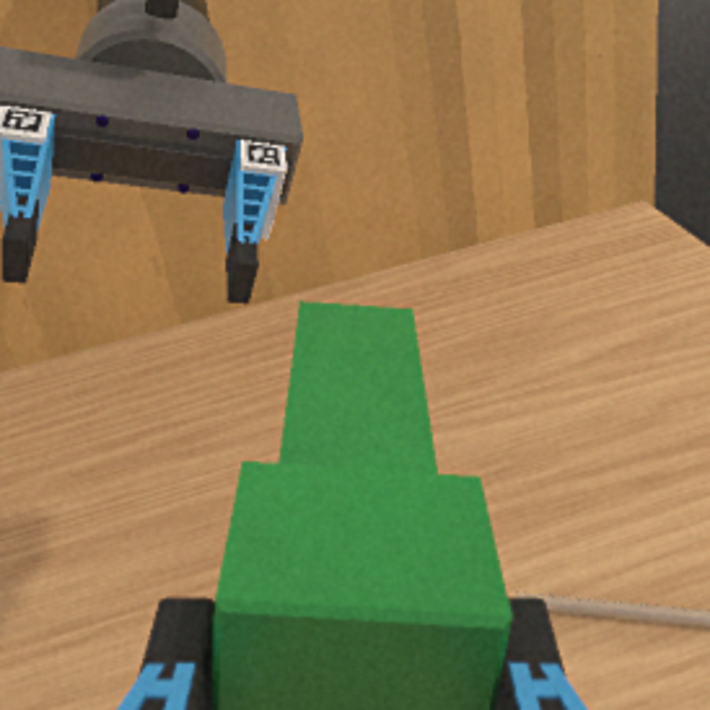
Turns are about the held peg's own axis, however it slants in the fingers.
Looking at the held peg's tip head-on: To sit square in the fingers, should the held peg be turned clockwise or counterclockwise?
Clockwise
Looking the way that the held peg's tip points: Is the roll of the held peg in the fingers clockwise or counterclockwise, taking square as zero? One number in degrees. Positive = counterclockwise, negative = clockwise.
-4.5
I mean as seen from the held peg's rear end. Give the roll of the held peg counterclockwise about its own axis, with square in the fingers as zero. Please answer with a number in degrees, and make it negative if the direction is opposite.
-4.5
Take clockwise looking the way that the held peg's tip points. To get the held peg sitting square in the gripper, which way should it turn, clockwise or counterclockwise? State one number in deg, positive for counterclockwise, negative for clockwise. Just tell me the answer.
4.5
